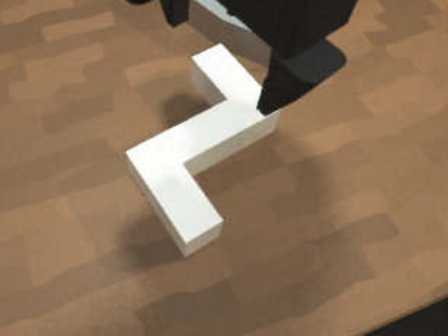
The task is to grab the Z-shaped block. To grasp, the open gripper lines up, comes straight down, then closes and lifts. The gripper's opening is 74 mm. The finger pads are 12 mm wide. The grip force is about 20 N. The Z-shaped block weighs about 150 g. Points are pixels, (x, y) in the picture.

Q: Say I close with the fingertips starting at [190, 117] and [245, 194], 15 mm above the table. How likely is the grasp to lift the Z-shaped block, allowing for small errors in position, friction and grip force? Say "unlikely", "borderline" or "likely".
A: likely
